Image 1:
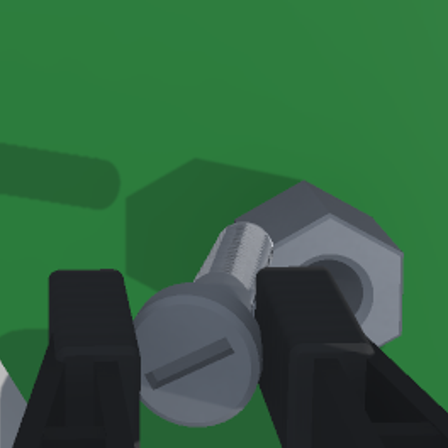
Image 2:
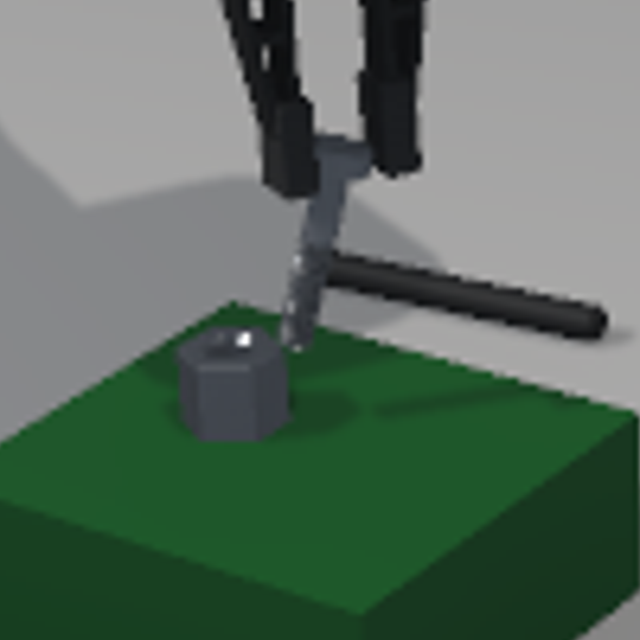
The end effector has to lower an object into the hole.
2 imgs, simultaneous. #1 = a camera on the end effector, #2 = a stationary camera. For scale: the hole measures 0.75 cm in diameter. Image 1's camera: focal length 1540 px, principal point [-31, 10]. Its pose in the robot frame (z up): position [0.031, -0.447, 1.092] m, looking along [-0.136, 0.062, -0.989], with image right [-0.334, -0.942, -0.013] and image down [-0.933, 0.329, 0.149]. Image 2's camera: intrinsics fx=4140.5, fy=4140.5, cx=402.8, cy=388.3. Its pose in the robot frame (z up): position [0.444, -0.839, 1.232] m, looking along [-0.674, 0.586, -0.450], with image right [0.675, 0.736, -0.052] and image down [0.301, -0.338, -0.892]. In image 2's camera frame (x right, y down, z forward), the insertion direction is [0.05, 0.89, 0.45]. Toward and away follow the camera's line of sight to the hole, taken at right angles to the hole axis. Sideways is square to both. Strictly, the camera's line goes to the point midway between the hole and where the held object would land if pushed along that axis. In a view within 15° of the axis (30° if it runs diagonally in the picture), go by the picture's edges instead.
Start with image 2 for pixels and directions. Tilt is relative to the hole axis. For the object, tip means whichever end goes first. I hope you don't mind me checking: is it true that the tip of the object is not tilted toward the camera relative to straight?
No
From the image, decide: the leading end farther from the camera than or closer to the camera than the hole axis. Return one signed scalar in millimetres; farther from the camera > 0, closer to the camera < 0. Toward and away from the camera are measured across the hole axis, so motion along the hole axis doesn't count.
-2.2
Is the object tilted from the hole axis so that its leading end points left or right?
Left
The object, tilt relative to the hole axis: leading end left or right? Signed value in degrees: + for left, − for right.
16
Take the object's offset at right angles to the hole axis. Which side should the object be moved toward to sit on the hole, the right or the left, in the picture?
left
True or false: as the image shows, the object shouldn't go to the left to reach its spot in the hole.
False
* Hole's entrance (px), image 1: [329, 296]
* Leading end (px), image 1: [245, 248]
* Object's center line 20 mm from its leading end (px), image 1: [216, 308]
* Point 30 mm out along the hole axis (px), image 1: [405, 413]
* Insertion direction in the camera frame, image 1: [0.01, -0.15, 0.99]
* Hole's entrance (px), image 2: [230, 347]
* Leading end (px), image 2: [293, 343]
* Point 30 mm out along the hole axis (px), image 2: [217, 178]
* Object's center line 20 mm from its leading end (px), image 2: [320, 229]
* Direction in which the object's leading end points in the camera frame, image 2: [-0.22, 0.91, 0.34]
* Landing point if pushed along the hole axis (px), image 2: [294, 348]
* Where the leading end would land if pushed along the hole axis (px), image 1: [244, 245]
